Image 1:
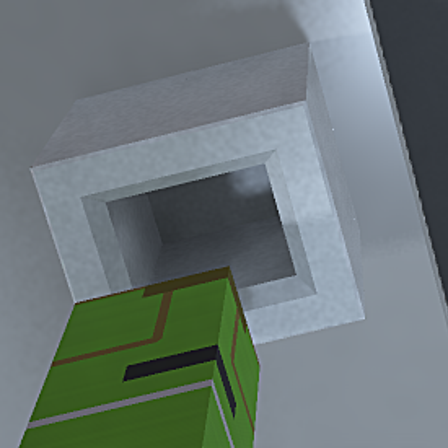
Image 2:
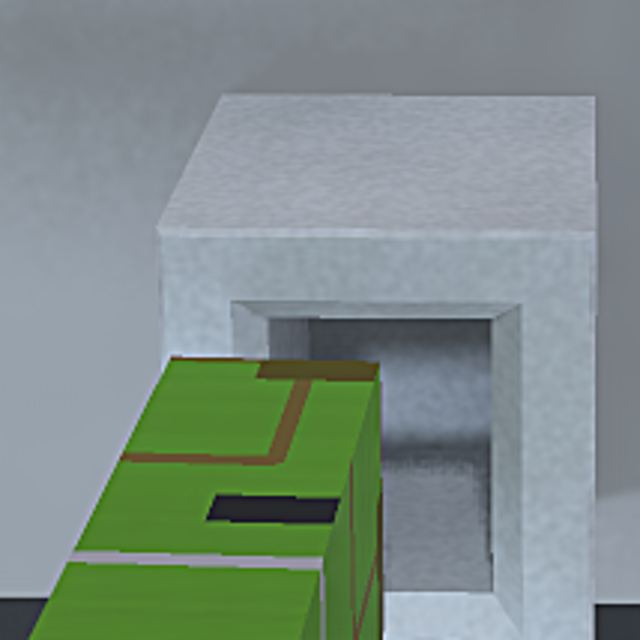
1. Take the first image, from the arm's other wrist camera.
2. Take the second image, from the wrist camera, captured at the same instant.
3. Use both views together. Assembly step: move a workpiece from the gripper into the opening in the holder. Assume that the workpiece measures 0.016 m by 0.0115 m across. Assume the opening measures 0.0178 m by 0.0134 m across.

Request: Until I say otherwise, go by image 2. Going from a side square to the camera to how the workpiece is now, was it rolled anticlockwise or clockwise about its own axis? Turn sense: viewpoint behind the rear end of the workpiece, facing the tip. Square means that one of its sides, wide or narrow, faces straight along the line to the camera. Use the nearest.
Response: Anticlockwise
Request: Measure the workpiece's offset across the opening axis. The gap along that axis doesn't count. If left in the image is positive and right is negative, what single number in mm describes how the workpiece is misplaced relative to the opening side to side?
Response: +5.3 mm
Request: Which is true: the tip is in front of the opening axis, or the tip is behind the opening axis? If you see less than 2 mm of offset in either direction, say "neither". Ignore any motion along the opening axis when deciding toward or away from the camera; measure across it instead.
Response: In front
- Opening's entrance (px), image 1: [199, 246]
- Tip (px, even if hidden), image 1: [169, 331]
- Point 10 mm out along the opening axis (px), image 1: [189, 287]
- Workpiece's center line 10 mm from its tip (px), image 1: [156, 385]
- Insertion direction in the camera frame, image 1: [-0.01, -0.22, 0.98]
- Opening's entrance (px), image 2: [378, 471]
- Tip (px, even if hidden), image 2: [280, 488]
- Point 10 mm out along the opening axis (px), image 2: [362, 559]
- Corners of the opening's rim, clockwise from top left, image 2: [263, 330], [490, 332], [491, 609], [270, 607]
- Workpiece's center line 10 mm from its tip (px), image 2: [247, 584]
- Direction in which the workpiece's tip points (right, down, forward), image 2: [0.06, -0.20, 0.98]
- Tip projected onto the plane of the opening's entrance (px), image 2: [300, 415]
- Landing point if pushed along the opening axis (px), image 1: [179, 292]
